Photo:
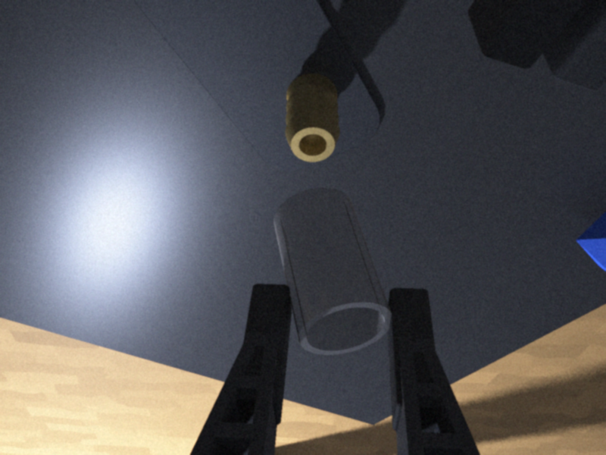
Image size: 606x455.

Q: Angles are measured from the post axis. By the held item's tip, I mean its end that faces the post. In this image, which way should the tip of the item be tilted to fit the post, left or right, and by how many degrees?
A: Right, 11 degrees
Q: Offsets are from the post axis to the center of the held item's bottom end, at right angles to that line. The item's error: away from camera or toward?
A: Toward the camera.
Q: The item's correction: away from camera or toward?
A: Away from the camera.
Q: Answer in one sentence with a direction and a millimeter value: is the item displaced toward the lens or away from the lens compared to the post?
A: It is displaced 3 mm toward the lens.
